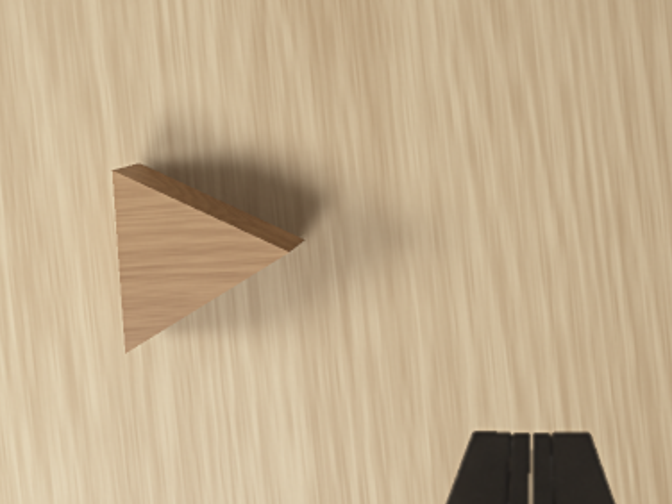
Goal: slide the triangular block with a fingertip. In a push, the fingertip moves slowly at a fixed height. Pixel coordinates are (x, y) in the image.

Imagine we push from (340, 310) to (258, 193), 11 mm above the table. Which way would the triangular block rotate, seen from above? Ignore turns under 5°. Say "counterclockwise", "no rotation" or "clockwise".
counterclockwise
